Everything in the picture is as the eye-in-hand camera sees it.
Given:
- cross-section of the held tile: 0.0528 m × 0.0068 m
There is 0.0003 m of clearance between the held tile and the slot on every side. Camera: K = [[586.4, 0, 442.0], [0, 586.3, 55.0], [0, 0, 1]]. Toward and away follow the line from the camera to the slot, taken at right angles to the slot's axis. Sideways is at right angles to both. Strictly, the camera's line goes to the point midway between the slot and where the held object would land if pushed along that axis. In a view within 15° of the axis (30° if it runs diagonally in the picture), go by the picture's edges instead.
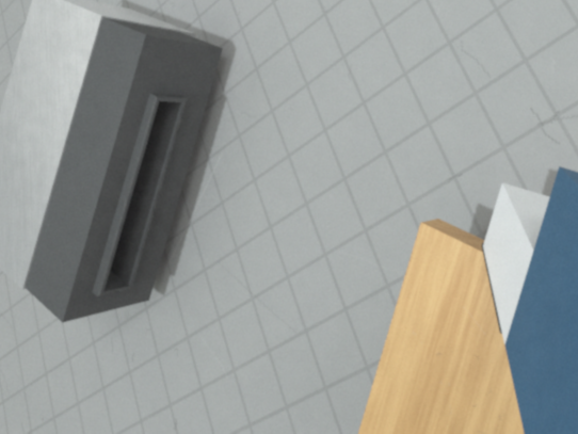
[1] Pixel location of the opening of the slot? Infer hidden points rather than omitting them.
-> (144, 195)
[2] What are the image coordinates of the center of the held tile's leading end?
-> (391, 347)
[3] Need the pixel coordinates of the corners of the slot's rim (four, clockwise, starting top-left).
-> (159, 100), (183, 102), (129, 285), (103, 291)
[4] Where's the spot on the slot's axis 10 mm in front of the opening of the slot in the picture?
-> (166, 209)
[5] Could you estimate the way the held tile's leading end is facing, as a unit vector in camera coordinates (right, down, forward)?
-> [-0.83, -0.25, 0.50]
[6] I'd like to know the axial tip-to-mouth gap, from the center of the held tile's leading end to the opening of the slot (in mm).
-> 86 mm
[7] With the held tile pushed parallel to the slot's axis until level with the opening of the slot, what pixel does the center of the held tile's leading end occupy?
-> (138, 188)
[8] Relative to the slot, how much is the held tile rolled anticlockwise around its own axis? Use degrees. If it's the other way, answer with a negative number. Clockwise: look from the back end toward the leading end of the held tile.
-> 0
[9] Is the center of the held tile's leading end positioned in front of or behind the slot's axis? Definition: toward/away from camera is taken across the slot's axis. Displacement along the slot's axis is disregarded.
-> In front
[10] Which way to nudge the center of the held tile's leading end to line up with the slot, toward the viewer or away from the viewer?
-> Away
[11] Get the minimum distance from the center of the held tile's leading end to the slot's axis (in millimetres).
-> 3 mm
